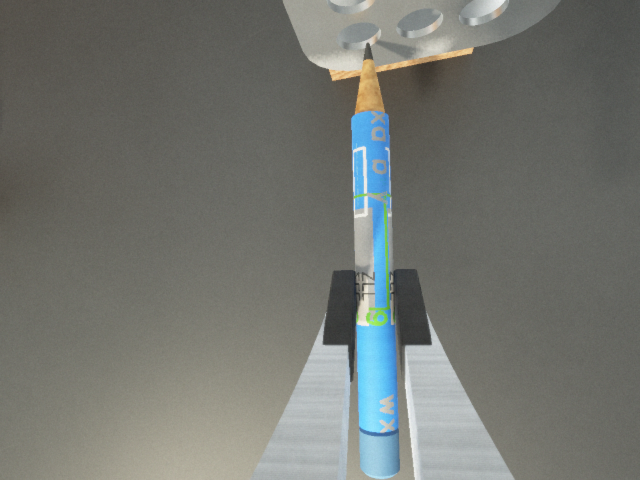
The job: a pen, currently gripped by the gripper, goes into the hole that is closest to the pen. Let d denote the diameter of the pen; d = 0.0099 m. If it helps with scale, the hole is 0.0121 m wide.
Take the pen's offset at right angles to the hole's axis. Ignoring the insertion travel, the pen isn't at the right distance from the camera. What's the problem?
It's too far from the camera.

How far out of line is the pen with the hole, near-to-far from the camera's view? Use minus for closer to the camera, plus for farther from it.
+2 mm

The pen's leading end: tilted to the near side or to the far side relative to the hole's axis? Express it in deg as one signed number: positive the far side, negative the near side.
-1

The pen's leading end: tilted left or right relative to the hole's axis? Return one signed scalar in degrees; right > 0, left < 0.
6

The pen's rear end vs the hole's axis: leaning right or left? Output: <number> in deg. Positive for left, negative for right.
6

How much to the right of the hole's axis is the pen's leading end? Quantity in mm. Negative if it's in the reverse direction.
2

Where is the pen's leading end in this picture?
(367, 43)

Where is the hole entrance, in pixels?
(358, 36)

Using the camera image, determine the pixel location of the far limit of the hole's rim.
(360, 49)

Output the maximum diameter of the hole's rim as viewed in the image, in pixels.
45

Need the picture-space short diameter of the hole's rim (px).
26

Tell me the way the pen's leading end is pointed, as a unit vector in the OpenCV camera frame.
[-0.02, -1.00, 0.08]

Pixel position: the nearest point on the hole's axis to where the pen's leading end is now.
(359, 41)

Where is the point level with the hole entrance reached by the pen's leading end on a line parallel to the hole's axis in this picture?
(367, 38)
